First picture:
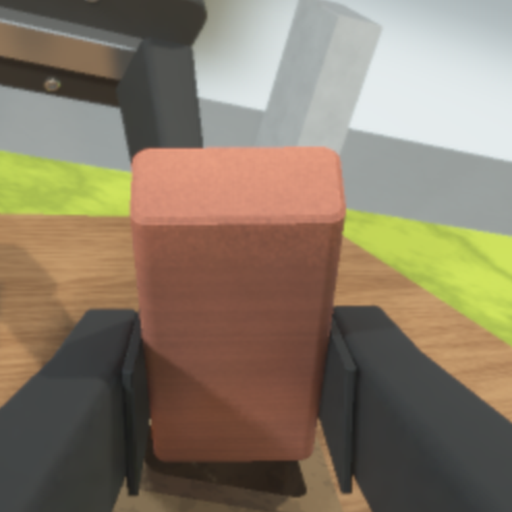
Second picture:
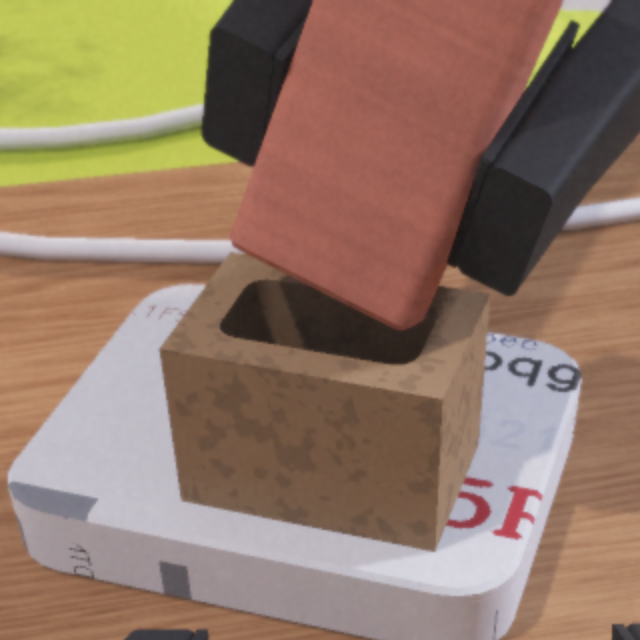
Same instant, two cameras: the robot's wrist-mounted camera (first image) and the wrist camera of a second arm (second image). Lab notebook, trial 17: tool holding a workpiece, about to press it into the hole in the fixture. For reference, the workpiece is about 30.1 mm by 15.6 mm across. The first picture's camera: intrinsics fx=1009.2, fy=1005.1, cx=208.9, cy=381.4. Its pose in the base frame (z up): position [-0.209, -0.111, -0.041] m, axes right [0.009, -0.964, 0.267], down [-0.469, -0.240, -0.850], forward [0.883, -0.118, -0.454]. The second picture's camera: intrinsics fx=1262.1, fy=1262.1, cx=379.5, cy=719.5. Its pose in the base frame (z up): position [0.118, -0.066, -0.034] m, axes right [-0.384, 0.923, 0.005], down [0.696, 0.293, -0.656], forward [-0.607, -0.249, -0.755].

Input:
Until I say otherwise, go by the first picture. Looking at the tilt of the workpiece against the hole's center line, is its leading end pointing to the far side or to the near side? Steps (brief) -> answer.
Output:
If it were straight, the workpiece would be seen about 61° from end-on
It's seen about 33° from end-on
Its back end leans 61 - 33 = 28° to the near side, so its leading end points to the far side
Answer: Far side
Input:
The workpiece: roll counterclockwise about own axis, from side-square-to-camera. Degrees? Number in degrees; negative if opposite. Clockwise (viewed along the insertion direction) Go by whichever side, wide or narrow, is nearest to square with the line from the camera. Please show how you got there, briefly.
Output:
Across its leading end, its midline runs from (159, 429) to (307, 427)
Square to the camera, that would run from (159, 427) to (307, 430)
So it's rolled about 2° counterclockwise
Answer: 2
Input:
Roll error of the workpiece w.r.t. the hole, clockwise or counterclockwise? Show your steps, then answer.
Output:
Across its leading end, its midline runs from (159, 429) to (307, 427)
Matched to the hole, that would run from (159, 431) to (307, 426)
So it's rolled about 2° clockwise
Answer: Clockwise
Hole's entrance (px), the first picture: (224, 459)
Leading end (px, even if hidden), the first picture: (233, 428)
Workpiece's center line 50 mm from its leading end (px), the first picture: (235, 248)
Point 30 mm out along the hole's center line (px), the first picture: (269, 325)
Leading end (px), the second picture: (326, 284)
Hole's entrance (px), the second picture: (329, 320)
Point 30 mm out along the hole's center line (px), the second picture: (323, 127)
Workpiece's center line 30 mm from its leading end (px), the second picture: (407, 82)
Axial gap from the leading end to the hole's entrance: 6.7 mm
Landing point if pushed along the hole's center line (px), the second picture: (327, 323)
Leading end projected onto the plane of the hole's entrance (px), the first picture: (223, 457)
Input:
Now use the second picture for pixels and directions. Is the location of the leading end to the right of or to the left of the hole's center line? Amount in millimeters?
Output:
Left, 0.2 mm
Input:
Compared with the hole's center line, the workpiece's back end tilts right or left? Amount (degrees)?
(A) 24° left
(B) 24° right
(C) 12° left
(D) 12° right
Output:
B
